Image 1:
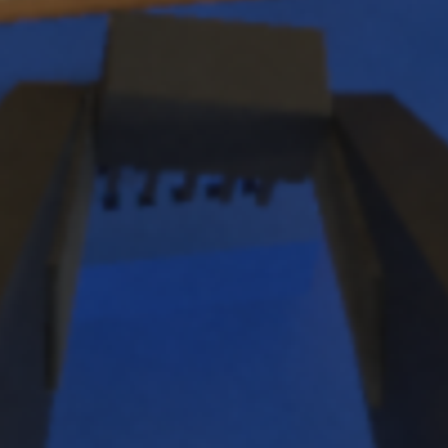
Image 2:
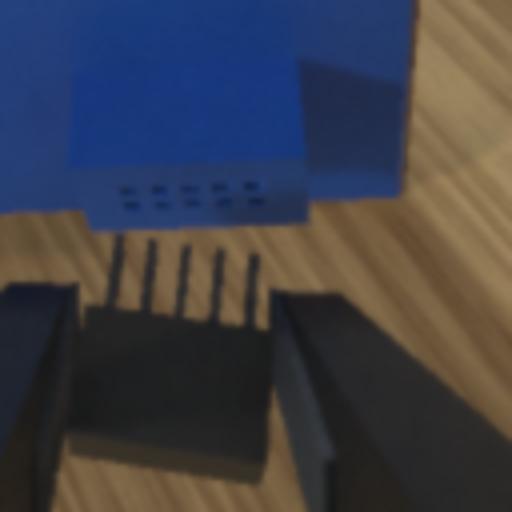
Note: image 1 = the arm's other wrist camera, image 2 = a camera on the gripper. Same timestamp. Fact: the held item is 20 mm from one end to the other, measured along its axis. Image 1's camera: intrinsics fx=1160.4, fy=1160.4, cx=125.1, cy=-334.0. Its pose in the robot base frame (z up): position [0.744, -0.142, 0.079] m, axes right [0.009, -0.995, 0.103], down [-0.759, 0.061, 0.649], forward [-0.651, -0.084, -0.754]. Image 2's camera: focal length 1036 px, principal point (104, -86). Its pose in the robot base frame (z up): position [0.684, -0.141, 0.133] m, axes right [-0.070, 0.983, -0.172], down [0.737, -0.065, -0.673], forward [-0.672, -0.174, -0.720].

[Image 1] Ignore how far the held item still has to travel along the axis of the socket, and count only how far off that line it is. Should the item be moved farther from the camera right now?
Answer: Yes
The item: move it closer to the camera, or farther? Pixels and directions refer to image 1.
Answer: Farther
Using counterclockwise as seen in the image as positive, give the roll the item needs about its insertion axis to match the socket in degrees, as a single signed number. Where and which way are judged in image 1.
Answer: 9
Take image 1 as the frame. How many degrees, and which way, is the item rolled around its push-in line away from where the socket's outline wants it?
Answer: 9° clockwise.
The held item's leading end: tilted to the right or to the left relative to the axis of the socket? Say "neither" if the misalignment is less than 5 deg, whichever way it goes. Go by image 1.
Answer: left
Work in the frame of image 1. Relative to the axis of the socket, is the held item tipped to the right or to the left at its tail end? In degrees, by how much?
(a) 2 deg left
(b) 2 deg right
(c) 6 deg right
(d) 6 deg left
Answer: c
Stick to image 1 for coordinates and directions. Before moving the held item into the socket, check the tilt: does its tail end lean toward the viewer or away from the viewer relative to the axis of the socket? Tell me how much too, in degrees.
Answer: 1 deg away
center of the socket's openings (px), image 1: (177, 175)
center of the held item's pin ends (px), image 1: (186, 176)
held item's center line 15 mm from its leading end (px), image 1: (209, 92)
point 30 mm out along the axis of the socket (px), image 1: (181, 8)
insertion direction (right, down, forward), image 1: [0.02, 0.76, 0.65]
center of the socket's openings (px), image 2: (192, 197)
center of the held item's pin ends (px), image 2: (186, 252)
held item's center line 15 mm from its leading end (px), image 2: (170, 401)
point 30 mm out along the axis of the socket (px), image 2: (196, 488)
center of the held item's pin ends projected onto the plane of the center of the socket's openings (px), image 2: (185, 180)
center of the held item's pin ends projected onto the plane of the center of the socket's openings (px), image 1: (185, 216)
